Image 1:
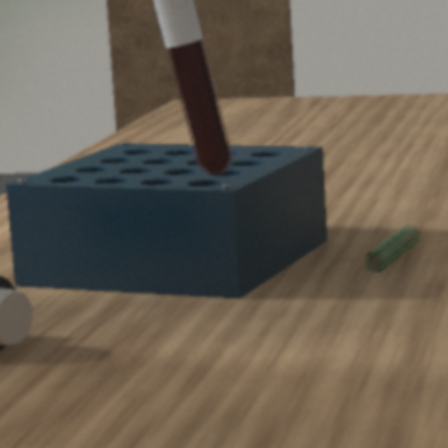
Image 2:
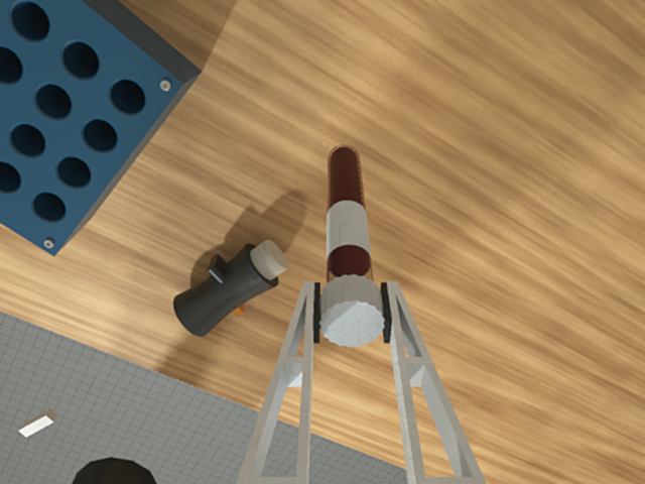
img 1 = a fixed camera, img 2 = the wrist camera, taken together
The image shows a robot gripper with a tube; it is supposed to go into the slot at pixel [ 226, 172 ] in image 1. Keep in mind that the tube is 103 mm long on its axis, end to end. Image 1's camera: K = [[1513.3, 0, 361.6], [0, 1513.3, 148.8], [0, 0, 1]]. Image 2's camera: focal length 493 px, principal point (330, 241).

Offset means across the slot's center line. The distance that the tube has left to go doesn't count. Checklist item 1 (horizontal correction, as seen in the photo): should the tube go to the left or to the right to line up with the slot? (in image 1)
Right
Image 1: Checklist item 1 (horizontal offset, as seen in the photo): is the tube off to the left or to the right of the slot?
Left
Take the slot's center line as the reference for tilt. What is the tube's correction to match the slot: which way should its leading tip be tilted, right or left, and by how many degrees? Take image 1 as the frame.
Left, 10.8 degrees
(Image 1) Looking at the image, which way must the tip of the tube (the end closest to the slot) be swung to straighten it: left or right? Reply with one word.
left
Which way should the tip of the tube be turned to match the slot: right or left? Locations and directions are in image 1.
Left
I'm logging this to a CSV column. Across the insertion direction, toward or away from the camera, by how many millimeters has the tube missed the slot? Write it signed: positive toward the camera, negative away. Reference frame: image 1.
118
